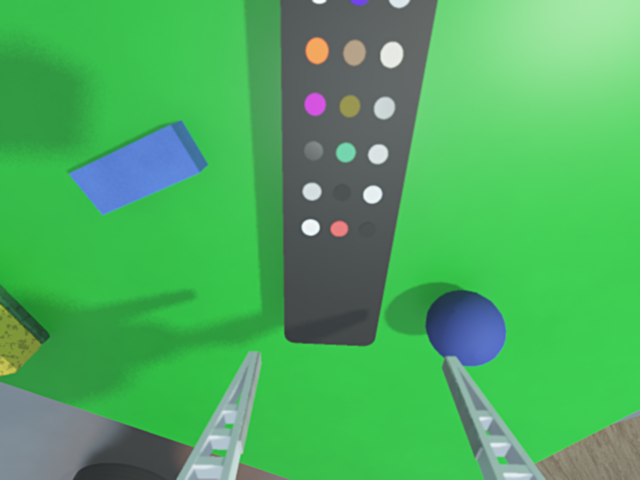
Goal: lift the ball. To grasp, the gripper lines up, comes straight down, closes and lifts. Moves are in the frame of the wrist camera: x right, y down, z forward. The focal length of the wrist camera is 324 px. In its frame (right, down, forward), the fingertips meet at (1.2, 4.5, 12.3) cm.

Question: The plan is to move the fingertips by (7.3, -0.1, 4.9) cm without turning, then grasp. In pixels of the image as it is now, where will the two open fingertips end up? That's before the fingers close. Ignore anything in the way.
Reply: (414, 322) and (545, 326)

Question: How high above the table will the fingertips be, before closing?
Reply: 1.2 cm

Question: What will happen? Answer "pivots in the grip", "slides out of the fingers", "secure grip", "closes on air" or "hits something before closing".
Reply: secure grip
